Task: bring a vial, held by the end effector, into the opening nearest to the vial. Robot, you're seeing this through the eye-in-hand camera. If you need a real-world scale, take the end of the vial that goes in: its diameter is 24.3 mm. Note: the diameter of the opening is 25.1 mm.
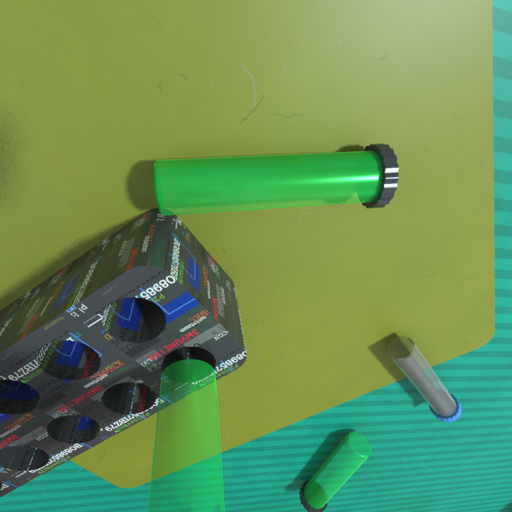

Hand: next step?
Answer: It's lined up and straight, so guide it straight in.
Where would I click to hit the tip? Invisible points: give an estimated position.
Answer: [188, 375]
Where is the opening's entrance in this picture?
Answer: [189, 365]
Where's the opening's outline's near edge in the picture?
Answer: [189, 346]
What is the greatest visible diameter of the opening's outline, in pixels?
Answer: 54 px
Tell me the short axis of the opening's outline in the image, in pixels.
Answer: 36 px
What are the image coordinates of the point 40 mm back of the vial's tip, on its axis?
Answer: [187, 470]
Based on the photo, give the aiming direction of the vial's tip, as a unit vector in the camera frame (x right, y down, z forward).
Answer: [-0.15, -0.53, 0.83]
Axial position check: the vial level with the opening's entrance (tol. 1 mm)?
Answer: No
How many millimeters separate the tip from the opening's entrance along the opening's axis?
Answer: 6.1 mm
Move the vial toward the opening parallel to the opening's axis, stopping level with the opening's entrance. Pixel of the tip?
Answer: [189, 365]
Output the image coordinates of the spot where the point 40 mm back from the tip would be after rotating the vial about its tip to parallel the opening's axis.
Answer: [187, 470]
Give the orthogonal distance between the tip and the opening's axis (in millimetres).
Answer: 0.2 mm
